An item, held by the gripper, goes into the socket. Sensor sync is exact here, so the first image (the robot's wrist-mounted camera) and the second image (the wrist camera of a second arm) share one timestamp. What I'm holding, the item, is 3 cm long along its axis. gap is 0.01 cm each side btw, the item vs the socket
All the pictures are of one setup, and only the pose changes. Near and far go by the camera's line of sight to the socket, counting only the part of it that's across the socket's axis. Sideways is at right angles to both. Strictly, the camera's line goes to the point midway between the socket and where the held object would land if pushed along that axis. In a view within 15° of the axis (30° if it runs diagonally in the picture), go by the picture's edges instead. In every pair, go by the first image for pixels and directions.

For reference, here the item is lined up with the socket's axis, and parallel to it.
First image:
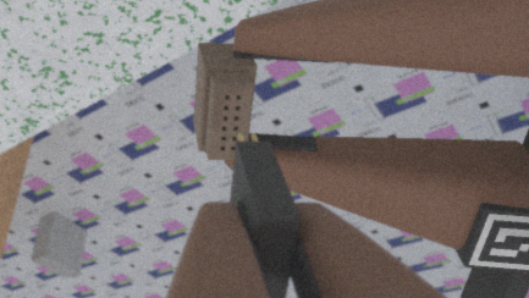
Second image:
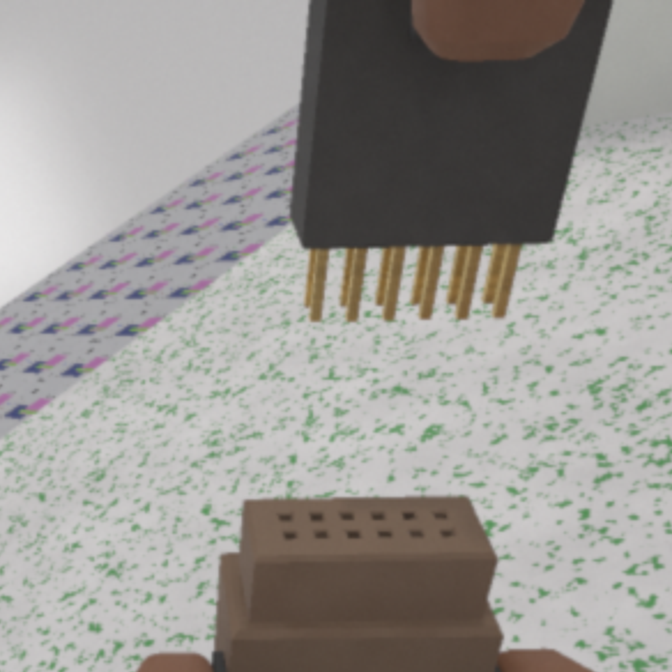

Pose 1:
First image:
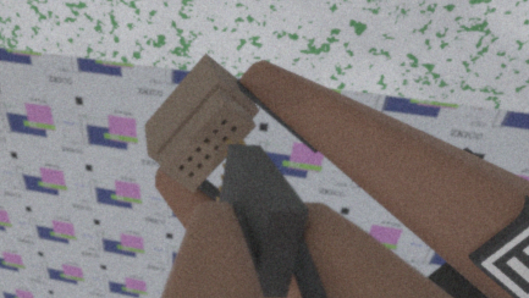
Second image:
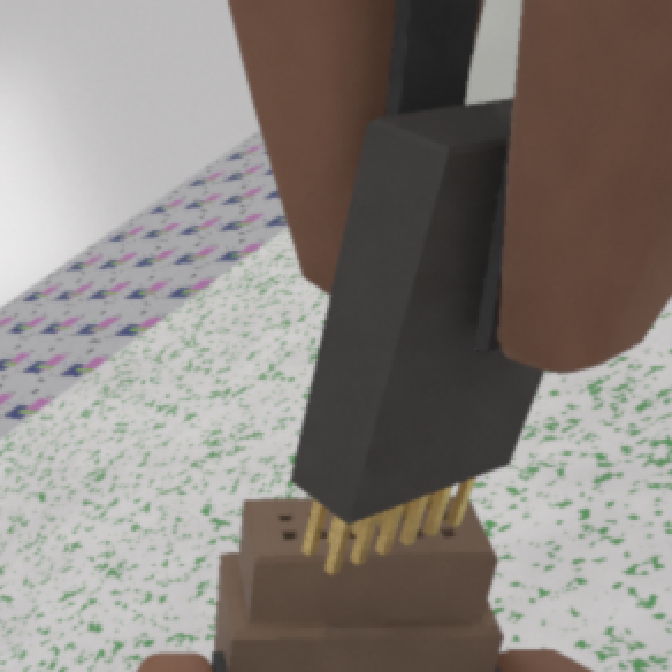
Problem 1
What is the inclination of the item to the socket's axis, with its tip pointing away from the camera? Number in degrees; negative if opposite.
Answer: 1
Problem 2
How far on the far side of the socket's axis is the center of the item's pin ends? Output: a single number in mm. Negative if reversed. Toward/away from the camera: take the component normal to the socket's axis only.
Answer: 4.8
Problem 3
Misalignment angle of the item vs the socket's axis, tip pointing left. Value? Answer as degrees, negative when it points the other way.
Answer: 5
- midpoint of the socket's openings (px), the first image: (207, 149)
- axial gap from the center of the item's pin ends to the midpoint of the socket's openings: 2.6 mm

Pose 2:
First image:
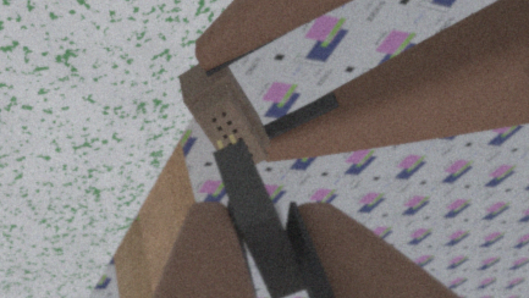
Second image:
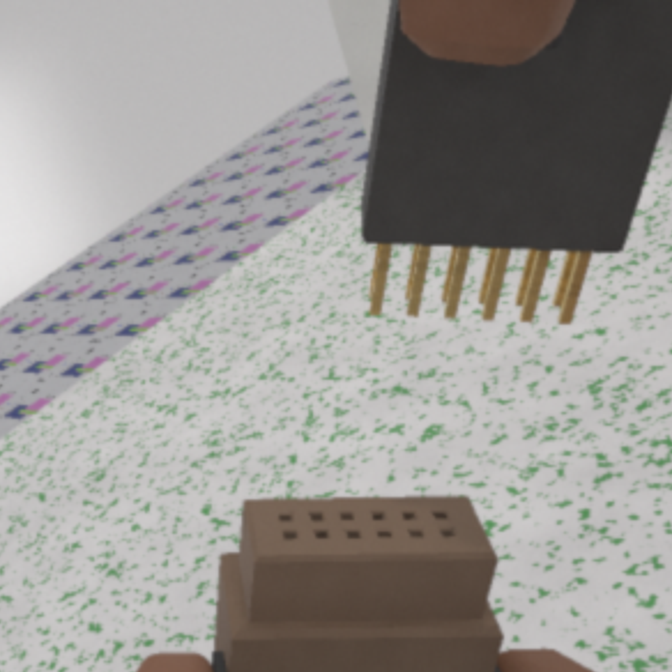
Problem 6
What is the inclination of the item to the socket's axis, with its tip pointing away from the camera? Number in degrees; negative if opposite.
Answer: 1
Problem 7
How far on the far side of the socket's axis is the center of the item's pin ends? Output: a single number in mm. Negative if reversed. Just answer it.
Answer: -4.4
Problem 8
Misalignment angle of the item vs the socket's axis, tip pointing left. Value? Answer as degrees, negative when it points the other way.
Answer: 3
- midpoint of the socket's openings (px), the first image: (232, 138)
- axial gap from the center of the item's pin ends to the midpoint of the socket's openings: 18.4 mm

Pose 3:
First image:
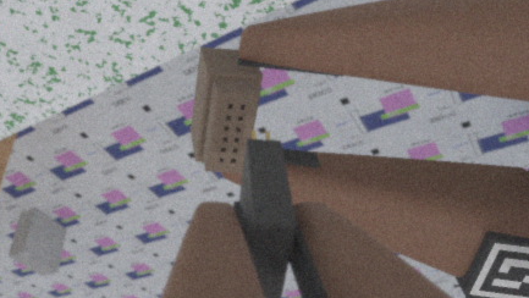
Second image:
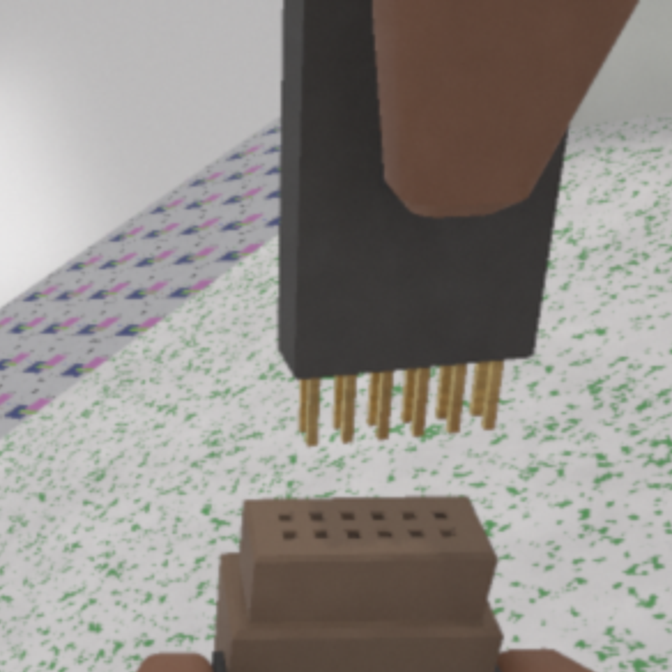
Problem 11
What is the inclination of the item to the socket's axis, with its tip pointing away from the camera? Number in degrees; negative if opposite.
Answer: 0
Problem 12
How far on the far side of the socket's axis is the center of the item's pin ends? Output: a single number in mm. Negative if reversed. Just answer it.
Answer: 1.5
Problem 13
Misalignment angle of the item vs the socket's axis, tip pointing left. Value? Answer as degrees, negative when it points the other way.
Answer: -7
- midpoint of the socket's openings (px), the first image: (232, 134)
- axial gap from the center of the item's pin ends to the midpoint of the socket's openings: 10.7 mm

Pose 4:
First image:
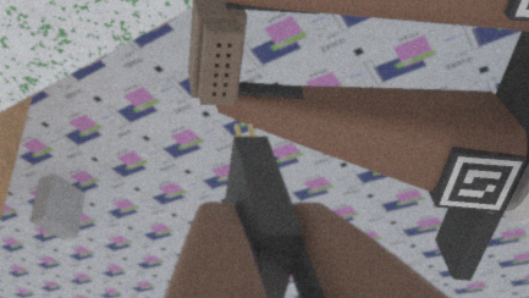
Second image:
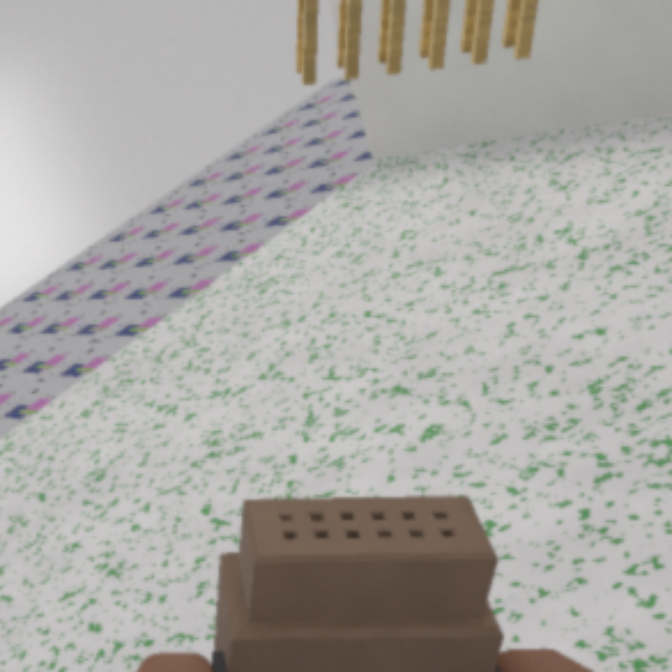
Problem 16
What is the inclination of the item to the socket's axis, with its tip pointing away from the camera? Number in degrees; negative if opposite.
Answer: -6
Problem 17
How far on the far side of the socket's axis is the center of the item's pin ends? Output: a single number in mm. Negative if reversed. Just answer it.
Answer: 1.8
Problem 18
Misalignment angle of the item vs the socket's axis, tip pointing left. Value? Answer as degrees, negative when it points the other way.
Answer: 1
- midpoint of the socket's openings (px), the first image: (221, 70)
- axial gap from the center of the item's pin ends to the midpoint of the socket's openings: 34.0 mm
